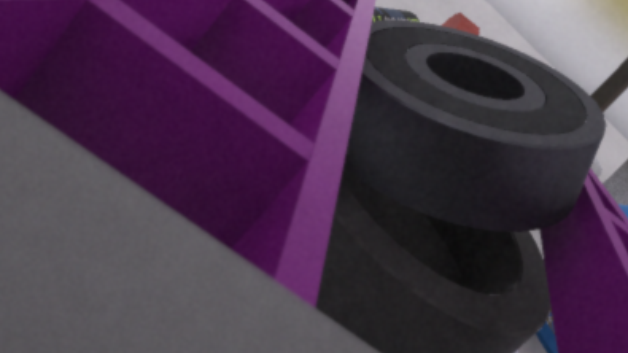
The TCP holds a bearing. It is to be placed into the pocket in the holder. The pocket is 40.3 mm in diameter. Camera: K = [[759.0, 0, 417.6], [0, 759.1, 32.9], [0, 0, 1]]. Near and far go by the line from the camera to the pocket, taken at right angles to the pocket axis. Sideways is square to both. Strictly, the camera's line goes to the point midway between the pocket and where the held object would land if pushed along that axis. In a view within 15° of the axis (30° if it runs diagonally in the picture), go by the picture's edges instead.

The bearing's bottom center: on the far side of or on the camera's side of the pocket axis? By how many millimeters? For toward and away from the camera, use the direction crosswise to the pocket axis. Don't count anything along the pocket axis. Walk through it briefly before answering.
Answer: Bottom at (449, 150), pocket at (424, 184)
Gap along the axis ≈ 8.1 mm
Pushed straight in, it lands at (415, 186)
Its miss has a component of 8.1 px towards the camera
Scale that way ≈ 2.55 px/mm
Offset = 8.1 / 2.55 = 3.2 mm
=> Camera's side, 3.2 mm
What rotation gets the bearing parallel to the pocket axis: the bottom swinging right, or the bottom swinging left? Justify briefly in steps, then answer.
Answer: Bottom at (449, 150)
10 mm back along its center line: (469, 91)
If it were straight, that would be at (493, 103)
The difference has a component of 25.3 px left
At about 6.88 px/mm, that's 25.3 / 6.88 = 3.7 mm
Its tail end leans asin(3.7 / 10) = 22° that way, so its bottom points right
=> Left
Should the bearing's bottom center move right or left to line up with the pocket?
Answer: Right
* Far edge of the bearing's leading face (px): (480, 109)
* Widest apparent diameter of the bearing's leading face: 267 px
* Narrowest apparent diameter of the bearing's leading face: 117 px
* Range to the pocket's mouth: 12.1 cm
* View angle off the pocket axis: 67°
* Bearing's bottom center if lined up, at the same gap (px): (458, 148)
